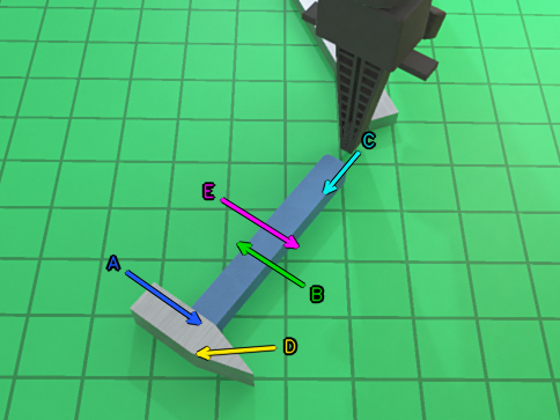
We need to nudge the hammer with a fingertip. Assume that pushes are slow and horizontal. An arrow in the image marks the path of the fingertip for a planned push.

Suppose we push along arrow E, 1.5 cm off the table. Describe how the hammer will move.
It slides, and turns clockwise by about 20° (seen from above).
